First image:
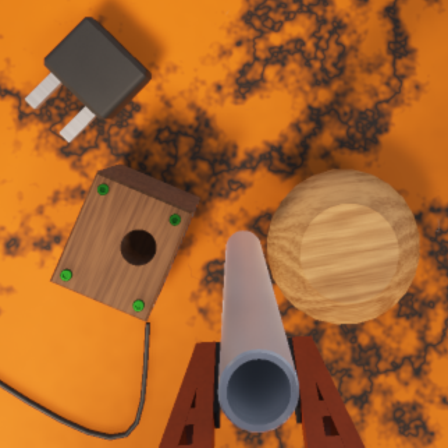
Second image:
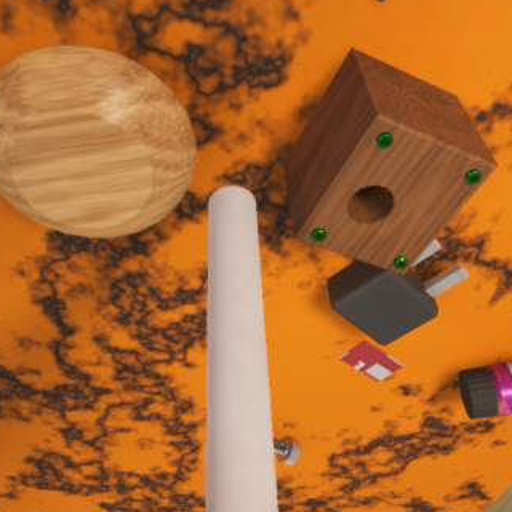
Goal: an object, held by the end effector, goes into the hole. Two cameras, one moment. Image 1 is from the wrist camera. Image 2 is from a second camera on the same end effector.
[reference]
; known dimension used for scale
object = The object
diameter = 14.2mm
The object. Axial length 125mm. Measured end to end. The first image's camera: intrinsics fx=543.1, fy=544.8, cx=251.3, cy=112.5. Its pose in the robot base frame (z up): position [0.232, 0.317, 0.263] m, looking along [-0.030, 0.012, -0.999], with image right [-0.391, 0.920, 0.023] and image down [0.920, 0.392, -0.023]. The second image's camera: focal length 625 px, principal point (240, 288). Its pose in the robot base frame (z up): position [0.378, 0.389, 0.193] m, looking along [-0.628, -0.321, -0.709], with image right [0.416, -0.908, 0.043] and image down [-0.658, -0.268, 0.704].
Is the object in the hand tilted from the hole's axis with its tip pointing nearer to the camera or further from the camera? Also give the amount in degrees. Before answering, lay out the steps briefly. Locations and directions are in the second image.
Tip at (232, 205)
50 mm back along its center line: (236, 334)
If it were straight, that would be at (239, 331)
The difference has a component of 3.2 px further from the camera
At about 2.77 px/mm, that's 3.2 / 2.77 = 1.2 mm
Its tail end leans asin(1.2 / 50) = 1° that way, so its tip points nearer to the camera
=> 1° nearer

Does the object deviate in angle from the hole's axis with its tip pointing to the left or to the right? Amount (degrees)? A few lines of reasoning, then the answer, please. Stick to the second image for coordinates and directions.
Tip at (232, 205)
50 mm back along its center line: (236, 334)
If it were straight, that would be at (239, 331)
The difference has a component of 4.1 px to the left
At about 4.08 px/mm, that's 4.1 / 4.08 = 1.0 mm
Its tail end leans asin(1.0 / 50) = 1° that way, so its tip points to the right
=> 1° right

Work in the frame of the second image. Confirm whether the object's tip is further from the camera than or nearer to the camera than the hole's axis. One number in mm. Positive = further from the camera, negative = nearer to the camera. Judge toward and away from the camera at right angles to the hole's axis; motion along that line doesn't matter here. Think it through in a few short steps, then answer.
The second image: tip at (232, 205), hole at (370, 205)
The first image: tip at (243, 248), hole at (138, 247)
Let g be the gap along the axis, d the offset away from the second image's camera, and s the offset to the right in the second image
s ≈ -40.7 mm
In the second image it looks -13.0 mm out along the axis: 0.64 g + 0.76 d + 0.13 s = -13.0
In the first image it looks -25.3 mm out along the axis: 0.28 g - 0.57 d + 0.77 s = -25.3
Solving: g = 0.3 mm, d = -10.4 mm
=> -10.4
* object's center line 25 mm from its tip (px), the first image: (244, 262)
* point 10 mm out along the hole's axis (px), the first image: (133, 253)
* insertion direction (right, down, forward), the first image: [-0.02, 0.02, 1.00]
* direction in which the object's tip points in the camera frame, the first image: [-0.04, 0.05, 1.00]
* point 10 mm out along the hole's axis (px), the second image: (377, 226)
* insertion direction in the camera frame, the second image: [-0.04, -0.70, 0.71]
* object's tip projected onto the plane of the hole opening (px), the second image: (232, 204)
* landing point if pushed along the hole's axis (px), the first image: (243, 248)
